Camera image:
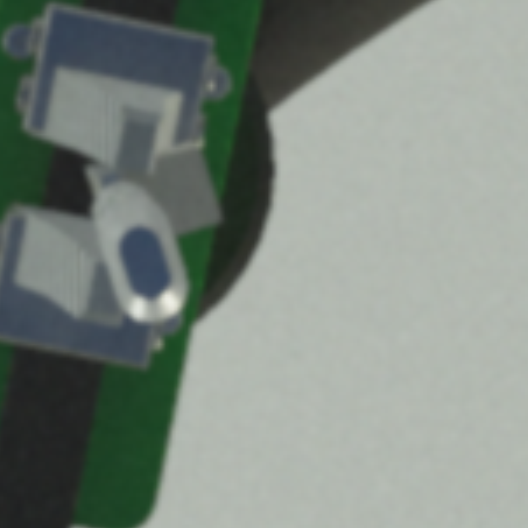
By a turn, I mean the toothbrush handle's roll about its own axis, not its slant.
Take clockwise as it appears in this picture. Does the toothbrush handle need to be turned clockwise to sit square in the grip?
yes
